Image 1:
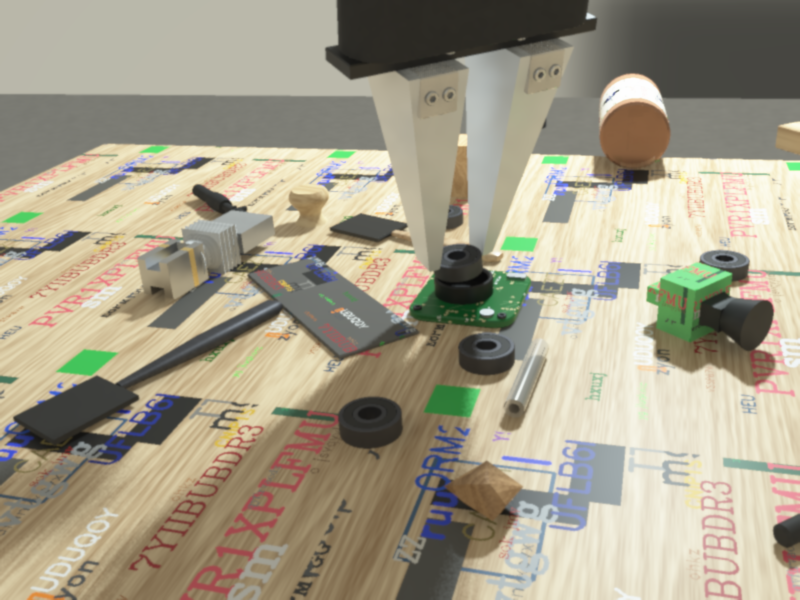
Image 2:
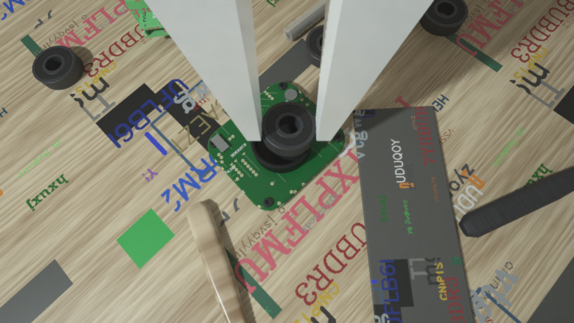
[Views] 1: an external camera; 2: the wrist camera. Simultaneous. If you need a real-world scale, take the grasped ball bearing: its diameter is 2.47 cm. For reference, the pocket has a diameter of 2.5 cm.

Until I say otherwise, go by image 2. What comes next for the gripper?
Tilt the grasped ball bearing's tail end 7° left and 3° to the near side, pivoting on its bottom. Move the grasped ball bearing 4 mm left and 1 mm to the near side. Then slide it straight in.
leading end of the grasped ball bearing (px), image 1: [458, 269]
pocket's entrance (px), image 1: [463, 276]
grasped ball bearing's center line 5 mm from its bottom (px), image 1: [457, 260]
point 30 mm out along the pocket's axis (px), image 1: [462, 219]
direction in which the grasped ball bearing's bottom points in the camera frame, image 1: [0.12, 0.84, 0.53]
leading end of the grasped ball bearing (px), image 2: [287, 132]
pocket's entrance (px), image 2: [280, 138]
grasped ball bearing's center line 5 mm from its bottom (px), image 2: [288, 127]
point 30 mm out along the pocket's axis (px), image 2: [275, 110]
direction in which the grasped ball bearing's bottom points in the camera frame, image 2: [-0.07, 0.37, 0.93]
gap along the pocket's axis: 5 mm
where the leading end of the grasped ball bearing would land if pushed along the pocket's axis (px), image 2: [288, 136]
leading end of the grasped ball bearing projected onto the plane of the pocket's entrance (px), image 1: [458, 278]
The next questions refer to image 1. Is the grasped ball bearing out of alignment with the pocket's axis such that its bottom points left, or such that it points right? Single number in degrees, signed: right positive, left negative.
4
